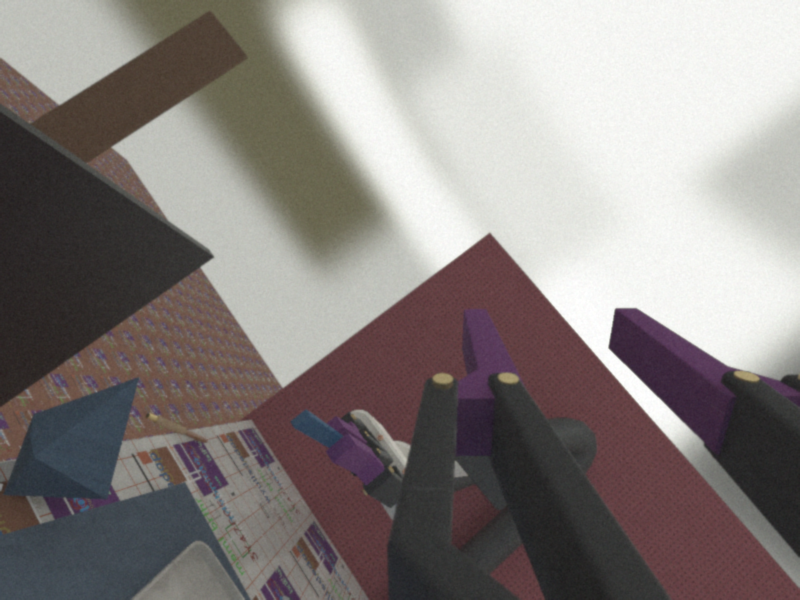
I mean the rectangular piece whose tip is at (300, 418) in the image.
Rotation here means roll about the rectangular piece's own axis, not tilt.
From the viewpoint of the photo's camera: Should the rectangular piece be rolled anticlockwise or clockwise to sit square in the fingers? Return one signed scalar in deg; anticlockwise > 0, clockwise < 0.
0
